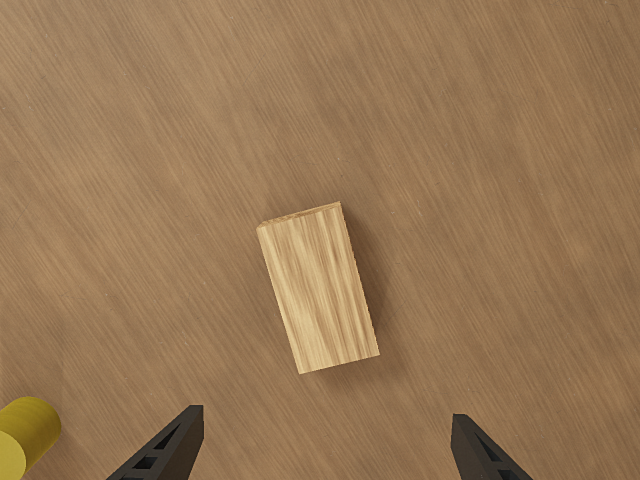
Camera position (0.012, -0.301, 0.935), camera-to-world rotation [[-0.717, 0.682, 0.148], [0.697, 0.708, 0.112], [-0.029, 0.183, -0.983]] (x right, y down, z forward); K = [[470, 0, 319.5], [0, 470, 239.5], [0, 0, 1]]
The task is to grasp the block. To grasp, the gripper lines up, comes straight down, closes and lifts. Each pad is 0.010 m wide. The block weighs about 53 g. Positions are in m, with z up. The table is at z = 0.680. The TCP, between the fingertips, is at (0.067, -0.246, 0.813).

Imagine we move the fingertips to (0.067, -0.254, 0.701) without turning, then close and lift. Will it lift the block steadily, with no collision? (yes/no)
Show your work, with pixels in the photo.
Open fingertips: (251, 291) and (388, 294)
Their height above the table: 0.021 m
Way in: clear.
The fingers overlap it by 0.005 m from their tips.
Width at the pads: 0.048 m
Once gripped, the pads press on it about 15° from head-on.
Weight: about 53 g
Center of mass: (319, 286), 0.002 m horizontally from the middle of where it's gripped
The pads can hold that.
Answer: yes

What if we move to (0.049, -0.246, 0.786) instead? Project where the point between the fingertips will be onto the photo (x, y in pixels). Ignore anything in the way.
(366, 348)

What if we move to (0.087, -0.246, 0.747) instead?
(295, 367)
